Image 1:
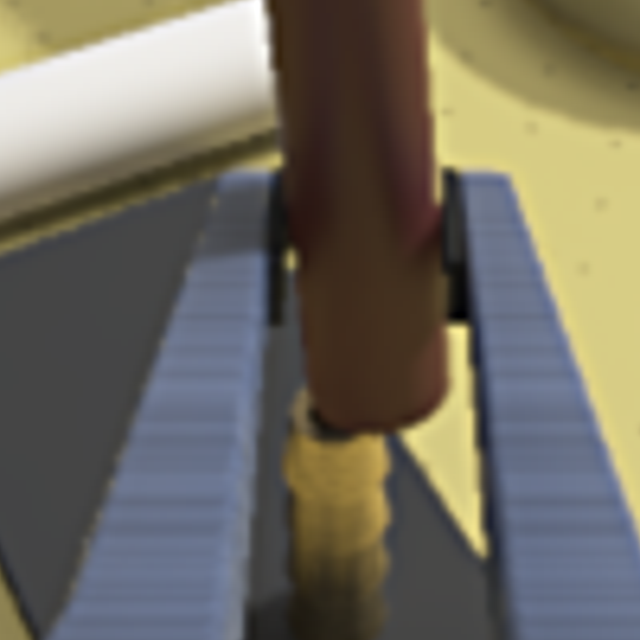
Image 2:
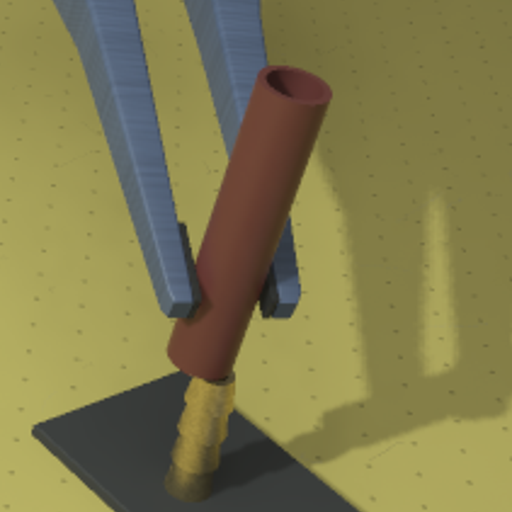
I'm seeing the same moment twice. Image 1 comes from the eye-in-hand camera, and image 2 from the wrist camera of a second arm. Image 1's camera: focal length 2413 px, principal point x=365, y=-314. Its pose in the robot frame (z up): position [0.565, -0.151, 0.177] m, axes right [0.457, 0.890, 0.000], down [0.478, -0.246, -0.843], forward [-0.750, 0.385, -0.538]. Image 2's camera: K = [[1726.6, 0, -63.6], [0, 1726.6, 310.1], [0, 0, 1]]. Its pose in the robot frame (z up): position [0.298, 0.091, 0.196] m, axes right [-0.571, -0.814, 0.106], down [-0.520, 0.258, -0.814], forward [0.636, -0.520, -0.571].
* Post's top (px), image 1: x=334, y=411
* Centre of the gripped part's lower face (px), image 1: x=379, y=383
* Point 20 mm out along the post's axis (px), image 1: x=332, y=227
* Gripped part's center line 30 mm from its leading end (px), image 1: x=351, y=82
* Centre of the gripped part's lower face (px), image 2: x=199, y=358
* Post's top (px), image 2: x=216, y=373
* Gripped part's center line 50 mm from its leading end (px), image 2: x=290, y=98
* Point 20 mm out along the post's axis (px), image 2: x=241, y=274
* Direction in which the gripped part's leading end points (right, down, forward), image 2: [-0.18, 0.79, 0.59]
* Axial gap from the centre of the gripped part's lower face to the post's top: 3 mm
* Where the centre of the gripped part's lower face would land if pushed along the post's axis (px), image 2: x=195, y=373
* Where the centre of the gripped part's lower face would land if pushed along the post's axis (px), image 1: x=379, y=410

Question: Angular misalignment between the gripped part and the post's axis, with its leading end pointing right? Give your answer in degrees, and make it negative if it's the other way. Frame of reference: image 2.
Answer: -5

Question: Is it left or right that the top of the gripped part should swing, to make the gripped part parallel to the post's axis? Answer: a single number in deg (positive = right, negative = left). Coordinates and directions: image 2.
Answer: -5

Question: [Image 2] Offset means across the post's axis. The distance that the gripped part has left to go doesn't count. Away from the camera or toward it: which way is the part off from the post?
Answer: toward

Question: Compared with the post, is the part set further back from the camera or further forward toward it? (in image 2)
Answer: Further forward
